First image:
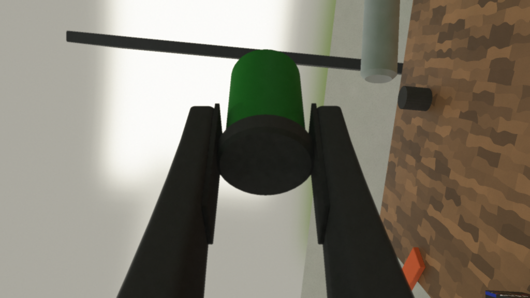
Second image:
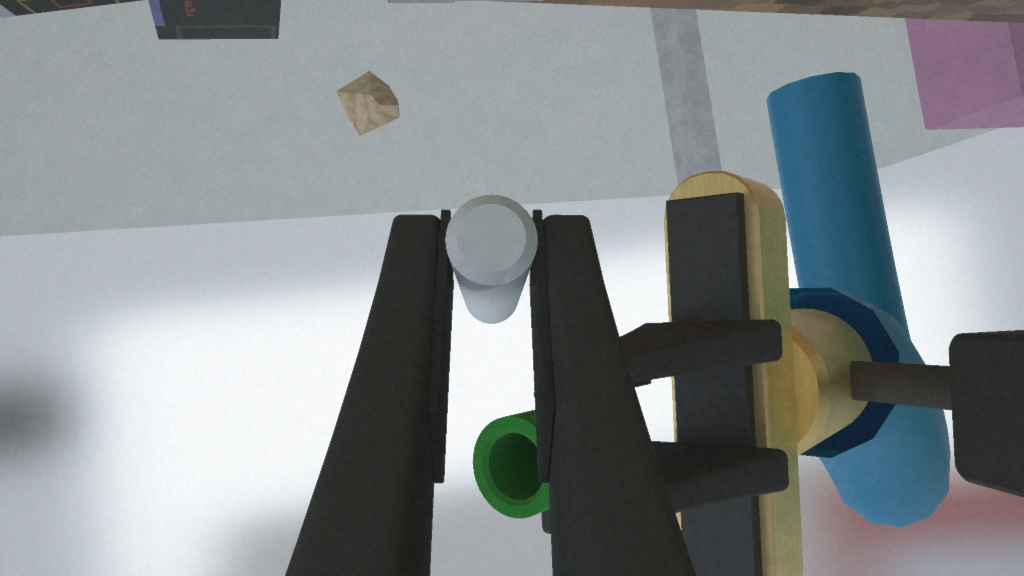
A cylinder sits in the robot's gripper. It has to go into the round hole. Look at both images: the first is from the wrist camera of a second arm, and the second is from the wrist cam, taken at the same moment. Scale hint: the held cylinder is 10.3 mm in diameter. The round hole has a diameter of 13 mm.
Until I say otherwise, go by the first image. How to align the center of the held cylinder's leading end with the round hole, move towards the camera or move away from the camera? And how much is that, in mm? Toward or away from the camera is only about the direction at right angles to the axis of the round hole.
towards, 8.9 mm

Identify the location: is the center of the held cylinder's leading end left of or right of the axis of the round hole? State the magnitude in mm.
right, 31.4 mm

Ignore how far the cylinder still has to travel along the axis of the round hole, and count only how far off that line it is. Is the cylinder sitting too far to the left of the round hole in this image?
No

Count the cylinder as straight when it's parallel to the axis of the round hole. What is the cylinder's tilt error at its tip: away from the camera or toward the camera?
The tip is off by 35° away from the camera.

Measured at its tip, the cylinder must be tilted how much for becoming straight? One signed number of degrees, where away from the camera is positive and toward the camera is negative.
-35°
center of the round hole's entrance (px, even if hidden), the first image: (265, 79)
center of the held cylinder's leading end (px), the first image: (378, 79)
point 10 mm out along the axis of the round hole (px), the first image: (265, 59)
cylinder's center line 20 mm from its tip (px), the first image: (381, 14)
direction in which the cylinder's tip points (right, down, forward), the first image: [-0.08, 0.99, -0.15]
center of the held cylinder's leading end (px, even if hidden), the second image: (491, 297)
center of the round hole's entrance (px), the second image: (512, 467)
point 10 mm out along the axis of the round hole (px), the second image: (481, 477)
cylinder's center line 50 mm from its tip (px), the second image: (491, 259)
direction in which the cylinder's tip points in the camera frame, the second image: [-0.03, 0.11, 0.99]
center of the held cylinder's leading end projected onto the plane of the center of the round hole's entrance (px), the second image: (498, 297)
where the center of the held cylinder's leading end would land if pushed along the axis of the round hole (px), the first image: (379, 84)
